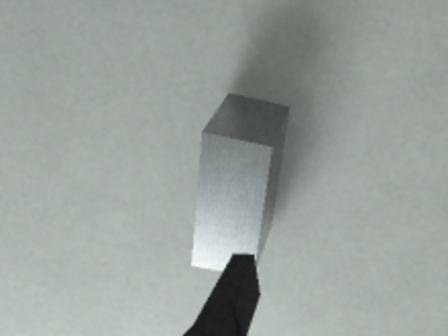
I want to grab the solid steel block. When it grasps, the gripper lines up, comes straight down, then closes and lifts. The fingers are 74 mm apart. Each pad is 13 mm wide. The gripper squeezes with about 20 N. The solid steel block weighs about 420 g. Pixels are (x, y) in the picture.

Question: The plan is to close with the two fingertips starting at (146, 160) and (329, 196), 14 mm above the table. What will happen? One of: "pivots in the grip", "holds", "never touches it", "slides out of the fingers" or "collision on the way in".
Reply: holds
